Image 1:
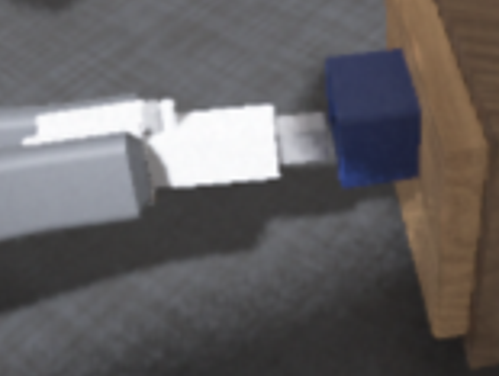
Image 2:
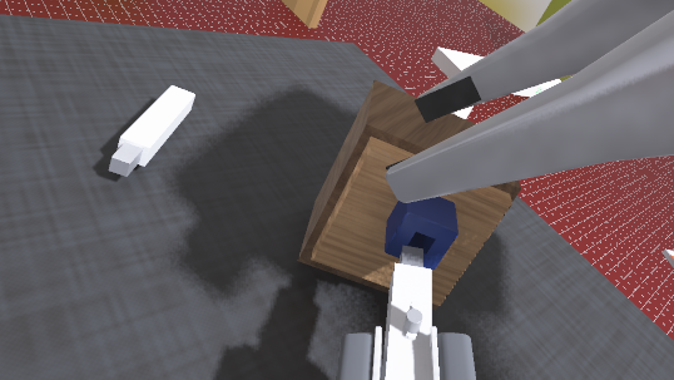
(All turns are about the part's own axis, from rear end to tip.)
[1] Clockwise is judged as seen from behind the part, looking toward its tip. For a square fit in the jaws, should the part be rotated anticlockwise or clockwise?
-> anticlockwise
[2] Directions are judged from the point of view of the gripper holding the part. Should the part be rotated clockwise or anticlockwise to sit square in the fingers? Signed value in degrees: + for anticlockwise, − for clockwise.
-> 11
